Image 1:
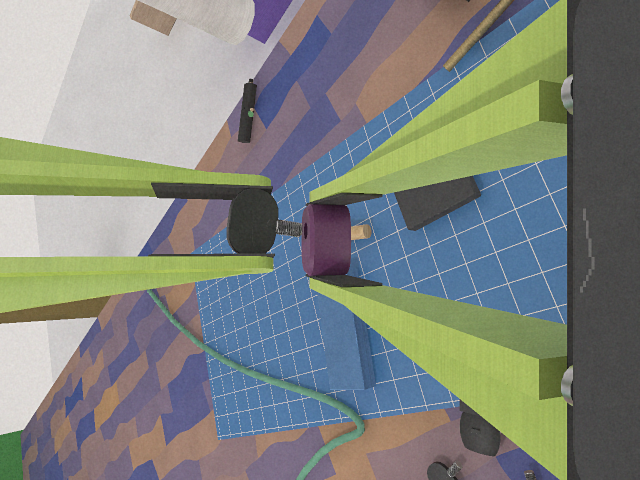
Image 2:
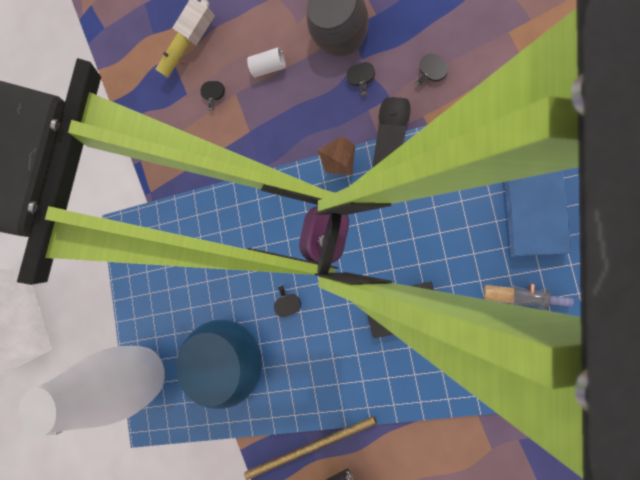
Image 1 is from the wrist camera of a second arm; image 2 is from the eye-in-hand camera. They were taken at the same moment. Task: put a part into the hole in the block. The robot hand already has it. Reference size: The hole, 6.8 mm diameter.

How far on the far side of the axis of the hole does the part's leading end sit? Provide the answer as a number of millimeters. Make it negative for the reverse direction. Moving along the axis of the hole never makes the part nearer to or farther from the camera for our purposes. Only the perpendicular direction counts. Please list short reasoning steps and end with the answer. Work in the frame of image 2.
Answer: Image 2: tip at (325, 240), hole at (326, 240)
Image 1: tip at (299, 230), hole at (305, 230)
Let g be the gap along the axis, d the offset away from image 2's camera, and s the offset downward in image 2
s ≈ -0.3 mm
In image 2 it looks -0.8 mm out along the axis: 0.31 g + 0.95 d = -0.8
In image 1 it looks 2.3 mm out along the axis: 0.98 g + 0.2 d + 0.06 s = 2.3
Solving: g = 2.7 mm, d = -1.7 mm
So: -1.7
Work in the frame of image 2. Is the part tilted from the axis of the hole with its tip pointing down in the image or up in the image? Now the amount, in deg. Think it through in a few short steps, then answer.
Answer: Tip at (325, 240)
20 mm back along its center line: (329, 244)
If it were straight, that would be at (339, 239)
The difference has a component of 3.9 px down in the image
At about 2.46 px/mm, that's 3.9 / 2.46 = 1.6 mm
Its back end leans asin(1.6 / 20) = 5° that way, so its tip points up in the image
So: up, 5°
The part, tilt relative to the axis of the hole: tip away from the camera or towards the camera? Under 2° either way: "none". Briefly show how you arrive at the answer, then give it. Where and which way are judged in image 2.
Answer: If it were straight, the part would be seen about 18° from end-on
It's seen about 6° from end-on
Its back end leans 18 - 6 = 12° towards the camera, so its tip points away from the camera
So: away
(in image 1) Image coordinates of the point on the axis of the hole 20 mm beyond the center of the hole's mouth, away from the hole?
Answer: (255, 230)
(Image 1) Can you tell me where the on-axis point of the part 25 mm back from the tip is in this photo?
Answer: (237, 220)
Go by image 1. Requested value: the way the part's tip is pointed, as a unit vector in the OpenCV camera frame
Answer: [0.89, 0.13, 0.43]
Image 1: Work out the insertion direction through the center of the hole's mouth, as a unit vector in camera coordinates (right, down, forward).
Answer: [0.97, 0.00, 0.24]
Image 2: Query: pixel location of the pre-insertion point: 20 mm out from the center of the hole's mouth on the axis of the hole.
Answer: (341, 240)
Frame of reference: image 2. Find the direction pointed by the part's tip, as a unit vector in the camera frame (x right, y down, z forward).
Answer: [-0.07, -0.07, 0.99]
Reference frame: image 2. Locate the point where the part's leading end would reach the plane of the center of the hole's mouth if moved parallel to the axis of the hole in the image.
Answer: (323, 240)
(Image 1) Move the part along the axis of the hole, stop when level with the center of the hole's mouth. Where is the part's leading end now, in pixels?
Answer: (306, 230)
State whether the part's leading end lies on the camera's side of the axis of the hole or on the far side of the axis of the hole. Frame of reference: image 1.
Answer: camera's side
